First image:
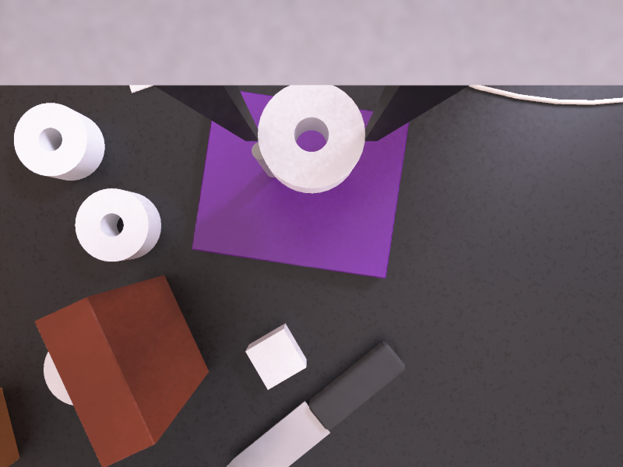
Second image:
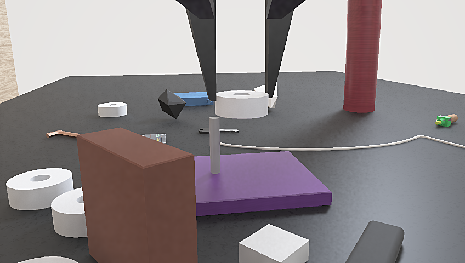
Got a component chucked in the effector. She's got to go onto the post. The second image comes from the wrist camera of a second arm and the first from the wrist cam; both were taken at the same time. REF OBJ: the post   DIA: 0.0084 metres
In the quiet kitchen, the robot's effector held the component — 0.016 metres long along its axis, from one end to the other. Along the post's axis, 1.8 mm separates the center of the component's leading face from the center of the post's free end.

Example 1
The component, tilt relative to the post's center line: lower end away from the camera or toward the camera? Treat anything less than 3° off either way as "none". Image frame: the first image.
none
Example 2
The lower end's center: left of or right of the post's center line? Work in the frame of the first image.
Right
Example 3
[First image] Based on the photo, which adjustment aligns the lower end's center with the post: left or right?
Left
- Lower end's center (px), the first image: (311, 145)
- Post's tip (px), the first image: (260, 150)
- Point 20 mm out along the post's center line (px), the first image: (252, 137)
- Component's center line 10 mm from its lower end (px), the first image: (311, 139)
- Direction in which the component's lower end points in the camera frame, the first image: [0.00, 0.00, 1.00]
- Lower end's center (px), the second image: (241, 113)
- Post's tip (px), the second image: (214, 117)
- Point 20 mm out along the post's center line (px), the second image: (213, 93)
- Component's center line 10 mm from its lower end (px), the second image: (241, 101)
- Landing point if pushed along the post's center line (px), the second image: (241, 115)
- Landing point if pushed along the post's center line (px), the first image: (311, 146)
